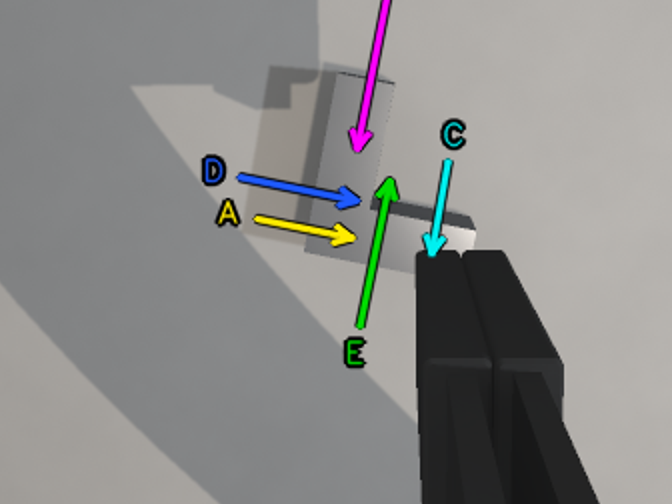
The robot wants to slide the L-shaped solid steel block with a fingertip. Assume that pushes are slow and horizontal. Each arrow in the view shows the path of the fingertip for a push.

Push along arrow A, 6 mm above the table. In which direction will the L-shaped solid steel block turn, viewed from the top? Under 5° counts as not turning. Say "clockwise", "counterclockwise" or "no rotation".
counterclockwise
